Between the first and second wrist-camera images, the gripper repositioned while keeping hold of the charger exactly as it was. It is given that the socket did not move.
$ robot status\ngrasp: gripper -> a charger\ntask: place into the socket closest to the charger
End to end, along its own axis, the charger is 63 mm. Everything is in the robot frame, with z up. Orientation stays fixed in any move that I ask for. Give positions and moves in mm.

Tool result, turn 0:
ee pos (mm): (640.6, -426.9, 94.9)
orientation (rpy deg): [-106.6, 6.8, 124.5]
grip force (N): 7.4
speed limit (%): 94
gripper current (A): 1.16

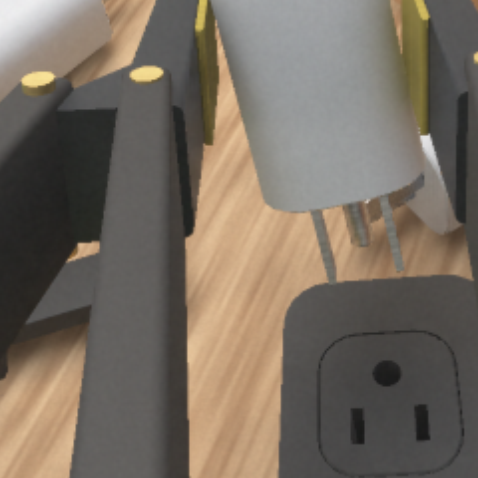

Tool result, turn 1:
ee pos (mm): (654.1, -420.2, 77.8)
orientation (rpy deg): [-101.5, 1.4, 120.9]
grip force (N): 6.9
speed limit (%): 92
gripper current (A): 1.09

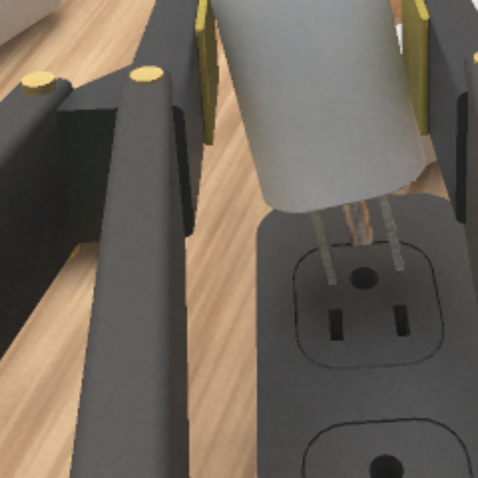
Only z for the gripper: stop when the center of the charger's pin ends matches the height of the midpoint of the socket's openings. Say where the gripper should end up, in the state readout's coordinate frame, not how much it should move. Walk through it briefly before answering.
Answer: Now at (654.1, -420.2, 77.8)
Move by (0.0, 0.0, -11.7)
x: 654.1 + 0.0 = 654.1
y: -420.2 + 0.0 = -420.2
z: 77.8 - 11.7 = 66.1
=> (654.1, -420.2, 66.1)
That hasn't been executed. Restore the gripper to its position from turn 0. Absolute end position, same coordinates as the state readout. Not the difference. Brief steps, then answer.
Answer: Now at (654.1, -420.2, 77.8)
Move by (-13.5, -6.7, 17.1)
x: 654.1 - 13.5 = 640.6
y: -420.2 - 6.7 = -426.9
z: 77.8 + 17.1 = 94.9
=> (640.6, -426.9, 94.9)
